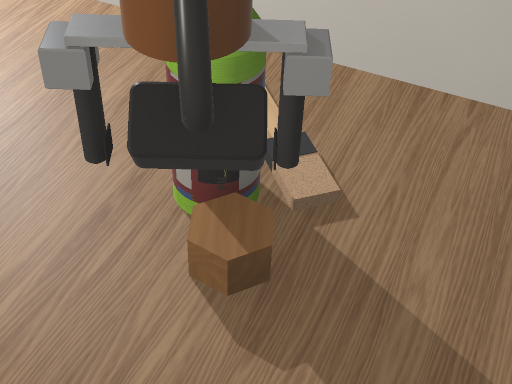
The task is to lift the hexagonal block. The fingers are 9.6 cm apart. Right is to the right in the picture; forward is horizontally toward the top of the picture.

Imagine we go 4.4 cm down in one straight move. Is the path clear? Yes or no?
Yes
